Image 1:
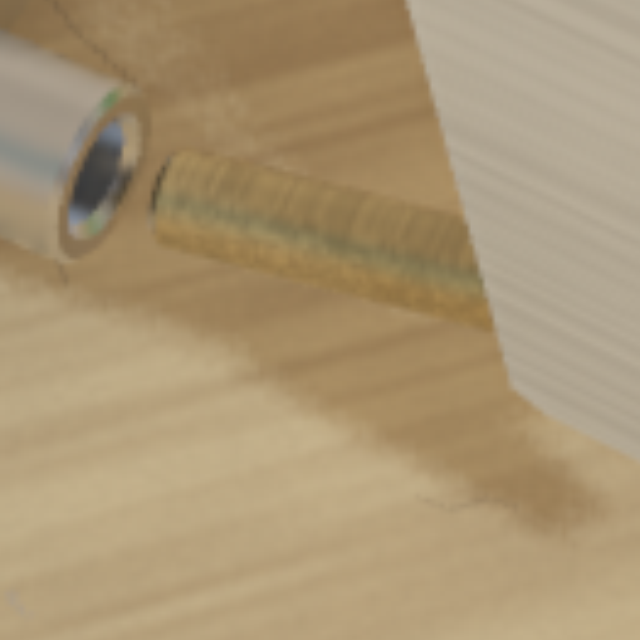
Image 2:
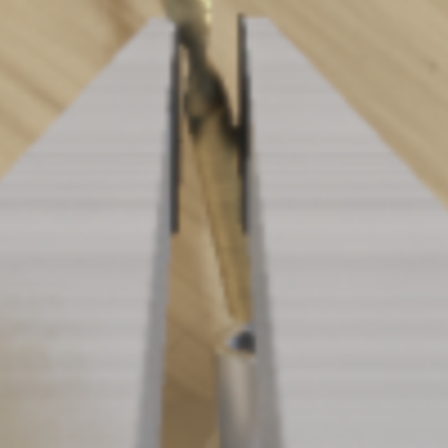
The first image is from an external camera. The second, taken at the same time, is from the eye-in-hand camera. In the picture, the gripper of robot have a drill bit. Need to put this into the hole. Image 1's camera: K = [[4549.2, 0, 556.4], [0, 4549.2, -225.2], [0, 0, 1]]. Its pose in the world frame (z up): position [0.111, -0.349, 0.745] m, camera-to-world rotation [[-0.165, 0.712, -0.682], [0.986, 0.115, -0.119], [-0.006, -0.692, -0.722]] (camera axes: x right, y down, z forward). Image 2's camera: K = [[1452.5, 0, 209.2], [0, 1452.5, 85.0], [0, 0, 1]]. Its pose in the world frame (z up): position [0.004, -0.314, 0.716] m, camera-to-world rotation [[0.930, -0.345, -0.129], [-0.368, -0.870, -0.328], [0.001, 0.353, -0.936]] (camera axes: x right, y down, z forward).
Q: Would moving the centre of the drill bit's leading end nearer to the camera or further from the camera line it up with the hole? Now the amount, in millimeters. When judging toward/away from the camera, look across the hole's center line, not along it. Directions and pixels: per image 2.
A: 0.6 mm further

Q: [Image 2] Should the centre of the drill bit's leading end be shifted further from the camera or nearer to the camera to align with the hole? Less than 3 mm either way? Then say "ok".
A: ok

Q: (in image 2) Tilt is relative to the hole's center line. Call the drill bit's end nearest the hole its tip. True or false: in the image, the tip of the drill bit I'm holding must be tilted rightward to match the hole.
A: False

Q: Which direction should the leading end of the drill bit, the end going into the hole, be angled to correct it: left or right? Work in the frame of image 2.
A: left

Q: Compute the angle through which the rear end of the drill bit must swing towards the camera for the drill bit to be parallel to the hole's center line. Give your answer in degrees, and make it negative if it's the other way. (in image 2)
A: -3

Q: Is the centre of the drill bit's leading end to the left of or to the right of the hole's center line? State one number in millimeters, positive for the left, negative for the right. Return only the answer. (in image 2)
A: 0.1
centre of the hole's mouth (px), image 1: x=104, y=176
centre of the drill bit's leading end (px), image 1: x=166, y=194
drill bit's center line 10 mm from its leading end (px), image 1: x=358, y=243
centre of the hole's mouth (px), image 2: x=253, y=337
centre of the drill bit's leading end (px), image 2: x=251, y=312
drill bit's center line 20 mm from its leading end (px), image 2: x=218, y=155
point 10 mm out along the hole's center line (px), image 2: x=249, y=258
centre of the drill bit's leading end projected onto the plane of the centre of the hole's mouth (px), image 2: x=252, y=340
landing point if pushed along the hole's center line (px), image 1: x=104, y=168

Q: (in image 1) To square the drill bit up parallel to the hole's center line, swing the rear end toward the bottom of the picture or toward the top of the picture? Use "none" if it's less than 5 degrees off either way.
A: down

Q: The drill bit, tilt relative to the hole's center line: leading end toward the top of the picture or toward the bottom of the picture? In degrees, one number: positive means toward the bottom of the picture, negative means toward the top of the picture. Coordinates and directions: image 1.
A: 8
